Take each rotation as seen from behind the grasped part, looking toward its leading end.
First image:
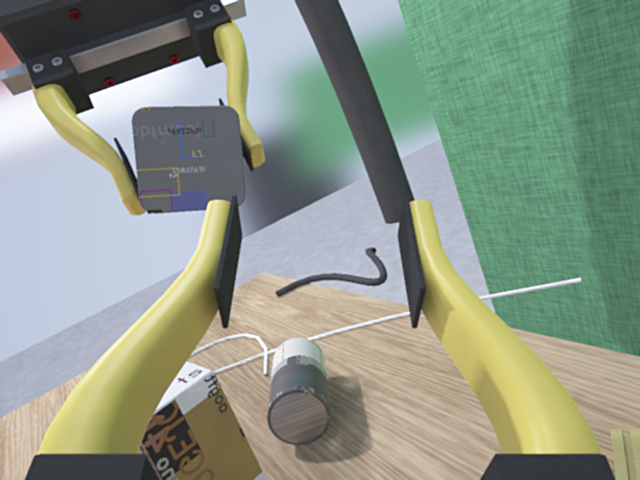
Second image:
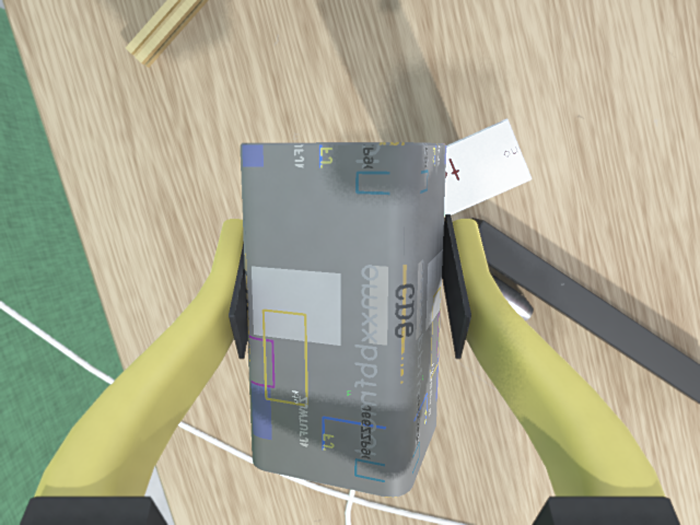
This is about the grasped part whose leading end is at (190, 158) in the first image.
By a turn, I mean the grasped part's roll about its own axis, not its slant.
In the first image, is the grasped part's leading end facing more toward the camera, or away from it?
toward
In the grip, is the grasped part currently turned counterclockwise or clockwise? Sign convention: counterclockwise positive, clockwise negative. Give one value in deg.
19.2
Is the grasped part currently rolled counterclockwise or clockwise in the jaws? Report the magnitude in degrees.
counterclockwise, 19.2°
